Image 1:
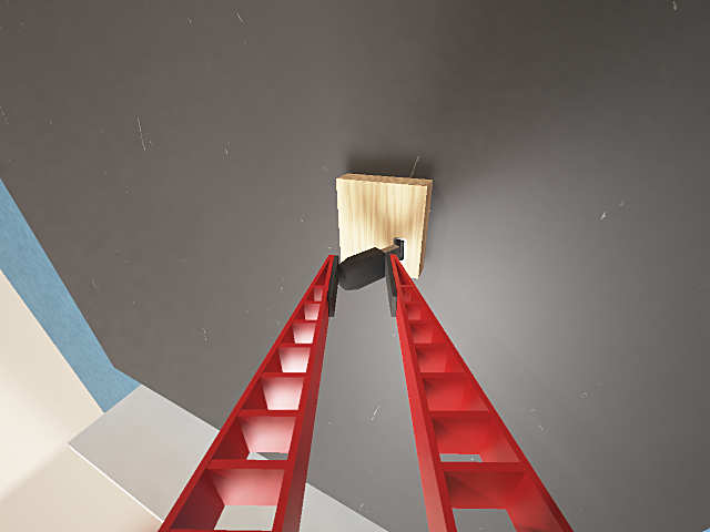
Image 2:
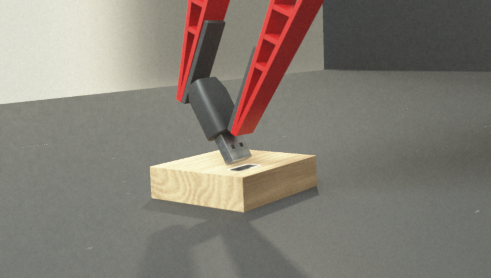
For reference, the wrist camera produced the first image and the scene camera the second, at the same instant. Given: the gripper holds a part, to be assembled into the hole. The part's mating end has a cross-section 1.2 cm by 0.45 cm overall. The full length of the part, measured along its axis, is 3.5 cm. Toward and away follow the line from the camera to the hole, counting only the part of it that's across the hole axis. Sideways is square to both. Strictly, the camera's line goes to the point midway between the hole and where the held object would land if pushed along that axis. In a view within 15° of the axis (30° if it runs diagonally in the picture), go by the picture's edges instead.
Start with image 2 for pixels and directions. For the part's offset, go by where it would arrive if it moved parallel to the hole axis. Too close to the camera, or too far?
Too close.

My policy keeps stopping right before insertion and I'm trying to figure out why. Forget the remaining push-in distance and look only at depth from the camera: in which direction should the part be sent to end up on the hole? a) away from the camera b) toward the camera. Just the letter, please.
a

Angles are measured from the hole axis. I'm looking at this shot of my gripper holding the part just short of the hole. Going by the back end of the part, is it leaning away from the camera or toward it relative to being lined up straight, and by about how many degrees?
Away from the camera, 19°

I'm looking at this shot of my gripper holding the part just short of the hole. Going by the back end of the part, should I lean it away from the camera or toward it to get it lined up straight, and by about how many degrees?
Toward the camera, 19°

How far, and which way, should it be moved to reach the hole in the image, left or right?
1.6 mm right

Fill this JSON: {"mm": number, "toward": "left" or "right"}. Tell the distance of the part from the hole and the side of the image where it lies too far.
{"mm": 1.6, "toward": "left"}

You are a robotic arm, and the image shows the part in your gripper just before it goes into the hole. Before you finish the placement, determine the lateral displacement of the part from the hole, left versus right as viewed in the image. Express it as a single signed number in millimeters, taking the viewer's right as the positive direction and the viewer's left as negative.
-1.6 mm

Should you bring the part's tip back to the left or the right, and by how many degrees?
The left, 23°

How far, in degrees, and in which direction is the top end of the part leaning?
23° to the left
